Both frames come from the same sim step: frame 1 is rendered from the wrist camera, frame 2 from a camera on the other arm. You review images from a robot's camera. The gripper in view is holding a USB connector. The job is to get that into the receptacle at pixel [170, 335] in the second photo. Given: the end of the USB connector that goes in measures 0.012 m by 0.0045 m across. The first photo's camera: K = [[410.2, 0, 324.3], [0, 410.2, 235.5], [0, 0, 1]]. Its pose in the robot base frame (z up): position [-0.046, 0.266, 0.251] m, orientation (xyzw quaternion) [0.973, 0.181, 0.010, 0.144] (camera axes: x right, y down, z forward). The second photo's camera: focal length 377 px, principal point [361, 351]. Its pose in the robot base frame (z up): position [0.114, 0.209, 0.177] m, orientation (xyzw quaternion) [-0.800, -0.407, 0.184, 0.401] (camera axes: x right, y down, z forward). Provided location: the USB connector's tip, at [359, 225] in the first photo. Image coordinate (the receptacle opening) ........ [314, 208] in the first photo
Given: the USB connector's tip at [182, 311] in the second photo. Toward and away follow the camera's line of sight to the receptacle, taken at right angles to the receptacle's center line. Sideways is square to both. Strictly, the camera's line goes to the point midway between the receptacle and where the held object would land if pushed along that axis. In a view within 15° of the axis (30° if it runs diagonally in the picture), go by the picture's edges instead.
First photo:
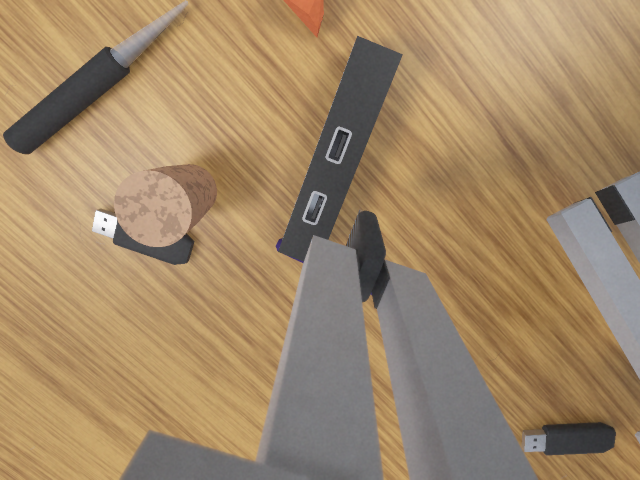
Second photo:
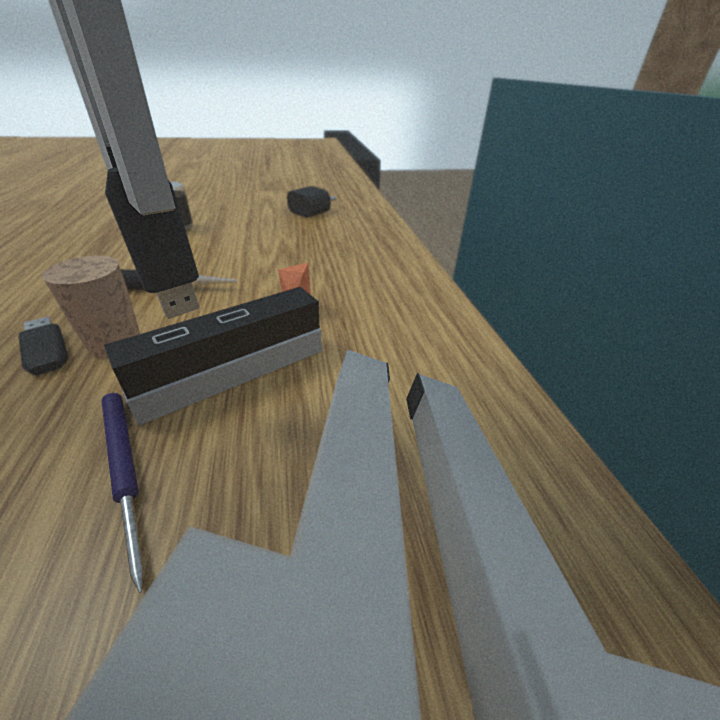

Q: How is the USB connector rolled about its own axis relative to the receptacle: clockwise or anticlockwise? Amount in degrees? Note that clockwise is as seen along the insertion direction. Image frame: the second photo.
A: 2° anticlockwise
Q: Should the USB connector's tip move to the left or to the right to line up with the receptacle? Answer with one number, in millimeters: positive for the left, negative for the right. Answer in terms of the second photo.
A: 6.8
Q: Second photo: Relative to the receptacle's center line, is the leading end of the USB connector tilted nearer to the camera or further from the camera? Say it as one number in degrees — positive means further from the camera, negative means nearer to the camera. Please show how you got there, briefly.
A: Leading end at [182, 311]
30 mm back along its center line: [155, 235]
If it were straight, that would be at [159, 234]
The difference has a component of 0.2 px nearer to the camera
At about 1.07 px/mm, that's 0.2 / 1.07 = 0.2 mm
Its back end leans asin(0.2 / 30) = 0° that way
Answer: 0
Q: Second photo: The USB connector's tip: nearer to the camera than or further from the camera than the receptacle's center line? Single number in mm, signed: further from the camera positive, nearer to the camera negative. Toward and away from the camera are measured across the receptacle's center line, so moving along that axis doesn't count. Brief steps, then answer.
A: The second photo: leading end at [182, 311], receptacle at [170, 335]
The first photo: leading end at [359, 225], receptacle at [314, 208]
Let g be the gap along the axis, d the offset away from the second photo's camera, and s the offset to the right in the second photo
s ≈ 6.8 mm
In the second photo it looks 7.6 mm out along the axis: 0.85 g + 0.53 d - 0.01 s = 7.6
In the first photo it looks 18.2 mm across the axis (right is positive): -0.97 d + 0.24 s = 18.2
Solving: g = 19.7 mm, d = -17.1 mm
Answer: -17.1
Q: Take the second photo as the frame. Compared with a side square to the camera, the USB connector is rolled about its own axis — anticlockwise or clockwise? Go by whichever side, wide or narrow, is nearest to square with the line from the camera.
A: anticlockwise
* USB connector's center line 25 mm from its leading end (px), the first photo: [361, 247]
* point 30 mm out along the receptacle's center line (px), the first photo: [309, 226]
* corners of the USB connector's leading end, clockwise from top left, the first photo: [359, 209], [370, 212], [359, 241], [348, 237]
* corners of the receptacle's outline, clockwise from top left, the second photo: [154, 337], [183, 328], [186, 333], [157, 342]
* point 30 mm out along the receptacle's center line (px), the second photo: [149, 271]
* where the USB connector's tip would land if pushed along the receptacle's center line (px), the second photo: [194, 352]
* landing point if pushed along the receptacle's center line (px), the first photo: [357, 213]
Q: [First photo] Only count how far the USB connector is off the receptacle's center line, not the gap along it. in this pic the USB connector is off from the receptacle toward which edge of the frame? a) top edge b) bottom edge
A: b
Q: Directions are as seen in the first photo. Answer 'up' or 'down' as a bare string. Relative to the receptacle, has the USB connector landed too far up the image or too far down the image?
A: down
